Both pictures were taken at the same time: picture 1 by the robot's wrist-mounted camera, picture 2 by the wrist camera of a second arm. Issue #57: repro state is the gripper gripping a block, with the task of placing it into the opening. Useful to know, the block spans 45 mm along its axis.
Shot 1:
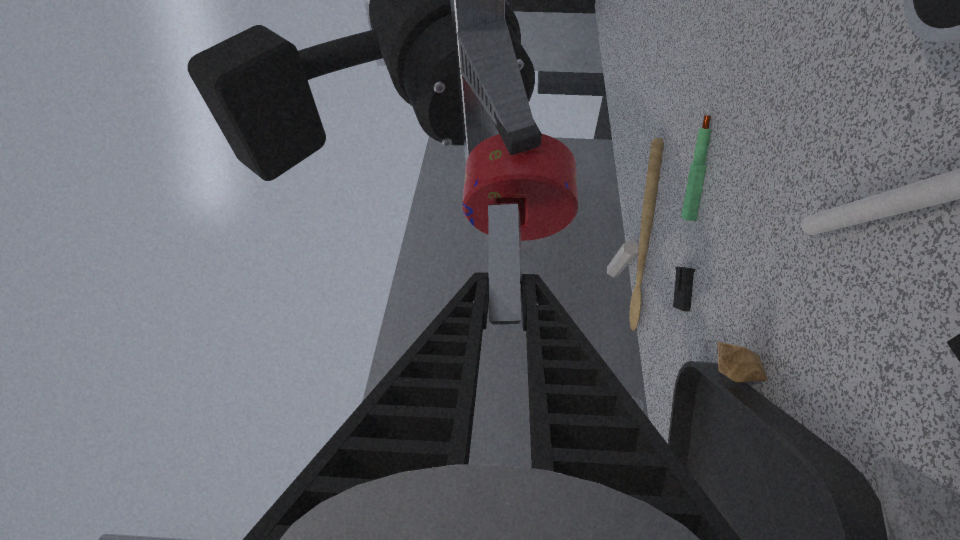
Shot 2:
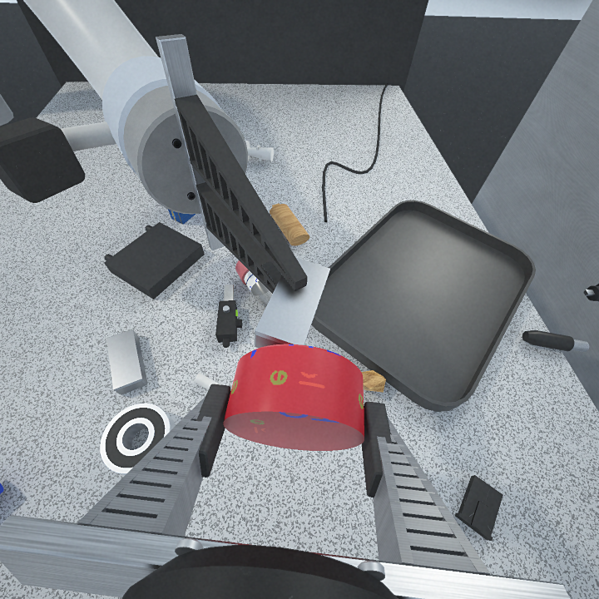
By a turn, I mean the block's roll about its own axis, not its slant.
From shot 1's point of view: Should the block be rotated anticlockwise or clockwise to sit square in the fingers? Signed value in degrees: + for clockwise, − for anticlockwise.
5
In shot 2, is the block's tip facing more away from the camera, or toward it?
toward
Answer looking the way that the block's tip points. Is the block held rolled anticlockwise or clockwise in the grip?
anticlockwise
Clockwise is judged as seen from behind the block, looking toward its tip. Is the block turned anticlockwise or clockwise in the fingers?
anticlockwise
